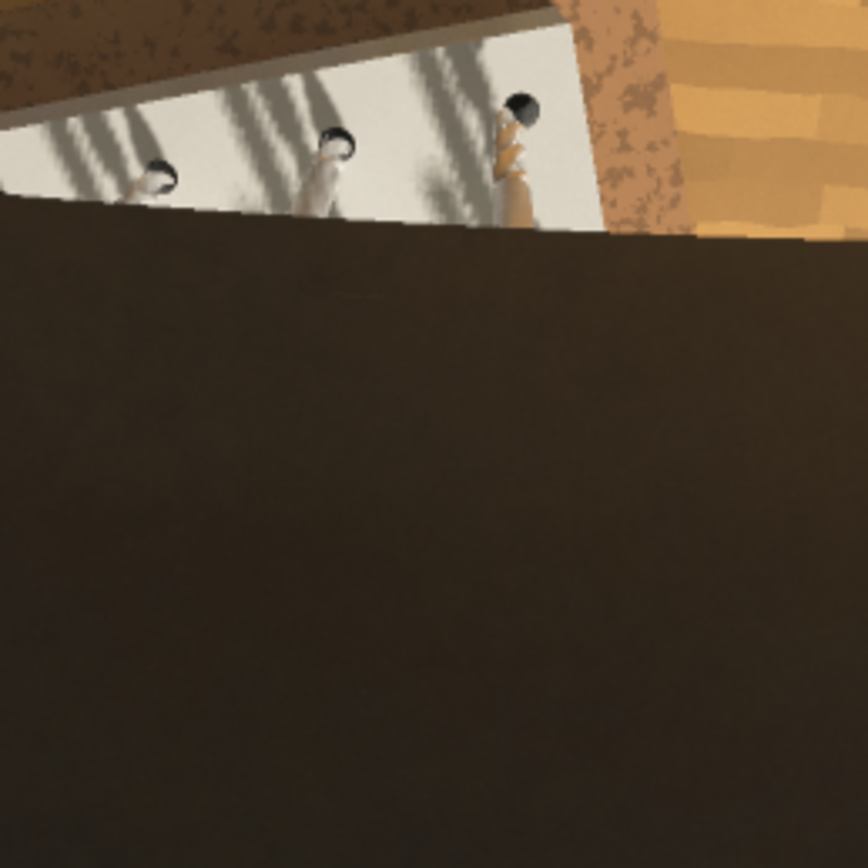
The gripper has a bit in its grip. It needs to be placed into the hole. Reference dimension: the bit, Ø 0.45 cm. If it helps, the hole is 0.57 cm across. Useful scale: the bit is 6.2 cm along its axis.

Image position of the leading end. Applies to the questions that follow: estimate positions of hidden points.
[508, 121]

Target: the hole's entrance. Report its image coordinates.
[521, 111]

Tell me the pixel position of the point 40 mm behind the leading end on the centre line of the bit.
[512, 211]

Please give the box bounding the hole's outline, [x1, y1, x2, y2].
[502, 92, 540, 129]

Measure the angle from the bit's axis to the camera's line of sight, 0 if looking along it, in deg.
14.2°

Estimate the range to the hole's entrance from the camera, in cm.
16.9 cm

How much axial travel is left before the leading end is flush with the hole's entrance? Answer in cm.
Unclear when looking along the axis: about 0.30 to 2.10 cm. A look from the side would settle it.

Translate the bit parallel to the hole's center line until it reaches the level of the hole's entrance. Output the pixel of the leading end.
[505, 112]

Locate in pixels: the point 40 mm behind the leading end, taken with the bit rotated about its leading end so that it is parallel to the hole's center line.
[529, 195]

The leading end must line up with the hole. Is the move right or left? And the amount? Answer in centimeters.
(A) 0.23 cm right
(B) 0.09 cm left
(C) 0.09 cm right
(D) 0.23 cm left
A

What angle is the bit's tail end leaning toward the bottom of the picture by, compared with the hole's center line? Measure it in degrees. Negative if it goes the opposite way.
2.6
